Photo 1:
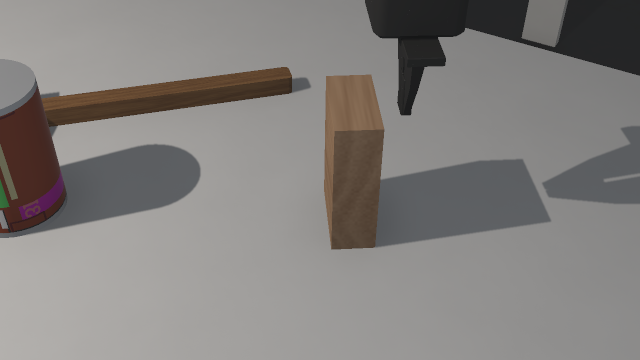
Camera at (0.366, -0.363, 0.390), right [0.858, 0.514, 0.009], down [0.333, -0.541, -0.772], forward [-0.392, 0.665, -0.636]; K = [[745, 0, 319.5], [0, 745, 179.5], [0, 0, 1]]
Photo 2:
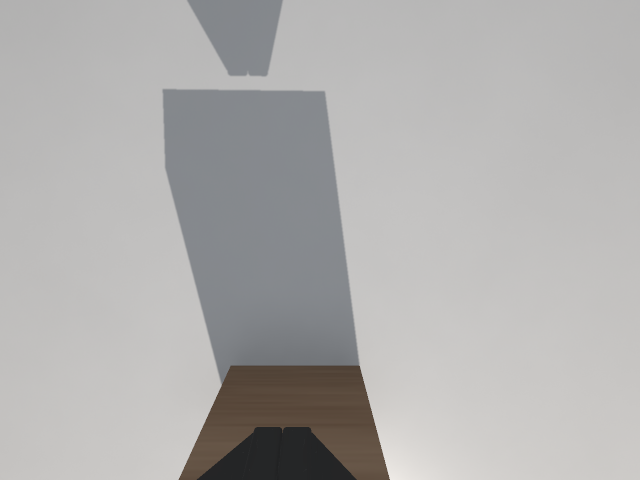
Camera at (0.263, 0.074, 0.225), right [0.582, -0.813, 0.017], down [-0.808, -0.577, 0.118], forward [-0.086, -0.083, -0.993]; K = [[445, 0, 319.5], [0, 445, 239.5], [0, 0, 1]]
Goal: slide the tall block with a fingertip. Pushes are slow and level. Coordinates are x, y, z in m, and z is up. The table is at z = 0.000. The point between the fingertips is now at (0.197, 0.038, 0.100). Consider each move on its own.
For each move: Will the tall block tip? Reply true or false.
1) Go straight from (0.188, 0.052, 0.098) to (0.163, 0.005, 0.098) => true
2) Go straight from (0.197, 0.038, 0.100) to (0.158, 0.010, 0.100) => true
